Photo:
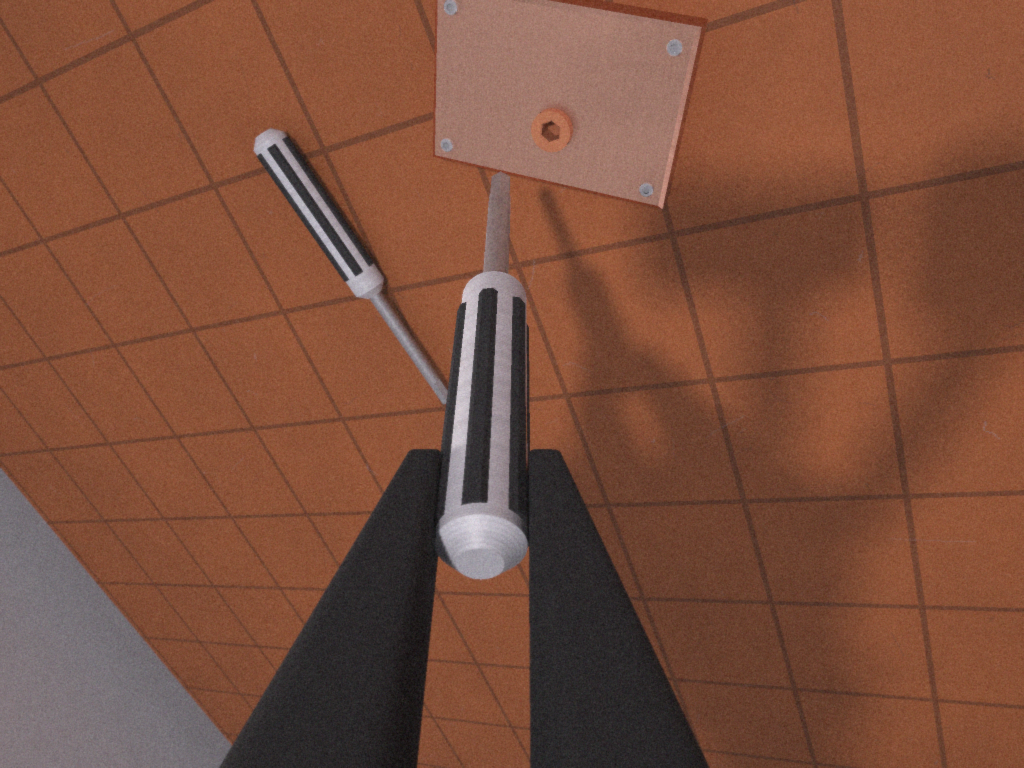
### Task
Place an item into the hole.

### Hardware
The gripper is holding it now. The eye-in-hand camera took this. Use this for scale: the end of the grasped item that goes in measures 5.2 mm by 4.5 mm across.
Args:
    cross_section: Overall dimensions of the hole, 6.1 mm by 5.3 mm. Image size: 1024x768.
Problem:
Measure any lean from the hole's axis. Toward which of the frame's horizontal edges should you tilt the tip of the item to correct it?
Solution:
Toward the bottom edge

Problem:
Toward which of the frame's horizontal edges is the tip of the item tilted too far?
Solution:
Toward the top edge

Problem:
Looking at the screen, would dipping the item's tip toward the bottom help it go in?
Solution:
Yes

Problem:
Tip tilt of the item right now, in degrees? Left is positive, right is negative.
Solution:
+20°
